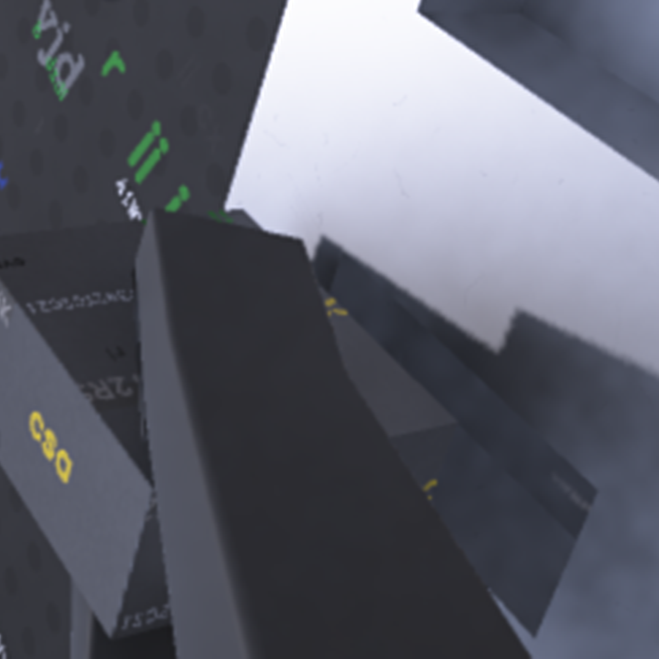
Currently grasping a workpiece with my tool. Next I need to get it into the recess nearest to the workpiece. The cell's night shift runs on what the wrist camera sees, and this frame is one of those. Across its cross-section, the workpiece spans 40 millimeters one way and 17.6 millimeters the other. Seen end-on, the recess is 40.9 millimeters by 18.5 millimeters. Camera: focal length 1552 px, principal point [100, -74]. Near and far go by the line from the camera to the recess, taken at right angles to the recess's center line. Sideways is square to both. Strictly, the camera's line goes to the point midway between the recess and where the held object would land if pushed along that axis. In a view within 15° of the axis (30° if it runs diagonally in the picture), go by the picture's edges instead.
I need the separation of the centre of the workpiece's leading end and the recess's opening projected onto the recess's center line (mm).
5.0
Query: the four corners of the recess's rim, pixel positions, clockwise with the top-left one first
[343, 250], [598, 490], [534, 639], [298, 381]
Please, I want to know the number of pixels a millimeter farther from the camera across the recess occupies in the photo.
6.3
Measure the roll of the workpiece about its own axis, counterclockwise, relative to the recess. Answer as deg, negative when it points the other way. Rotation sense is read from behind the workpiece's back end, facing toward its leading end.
0.0
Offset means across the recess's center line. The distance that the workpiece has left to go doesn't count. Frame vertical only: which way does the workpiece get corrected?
Toward the bottom
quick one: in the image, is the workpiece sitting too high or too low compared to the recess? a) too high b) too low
a
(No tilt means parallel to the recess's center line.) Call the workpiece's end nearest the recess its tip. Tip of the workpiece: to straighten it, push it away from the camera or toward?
Away
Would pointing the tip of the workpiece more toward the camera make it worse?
Yes
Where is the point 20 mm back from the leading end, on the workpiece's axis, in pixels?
[173, 397]
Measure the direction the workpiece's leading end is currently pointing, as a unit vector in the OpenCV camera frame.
[0.86, 0.00, 0.52]
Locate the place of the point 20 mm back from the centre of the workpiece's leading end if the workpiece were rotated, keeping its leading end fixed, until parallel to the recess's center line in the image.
[175, 392]
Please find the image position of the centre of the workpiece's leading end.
[320, 370]
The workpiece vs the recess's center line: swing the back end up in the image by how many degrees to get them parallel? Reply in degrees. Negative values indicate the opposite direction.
1.5
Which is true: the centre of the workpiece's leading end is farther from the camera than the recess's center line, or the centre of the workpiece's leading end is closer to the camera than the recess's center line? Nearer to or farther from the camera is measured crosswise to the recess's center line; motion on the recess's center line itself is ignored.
Farther
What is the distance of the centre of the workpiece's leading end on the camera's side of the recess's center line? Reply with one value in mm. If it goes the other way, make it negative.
-10.4
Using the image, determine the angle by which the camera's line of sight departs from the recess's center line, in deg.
47.6
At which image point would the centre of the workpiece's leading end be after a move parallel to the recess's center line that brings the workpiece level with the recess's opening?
[354, 365]
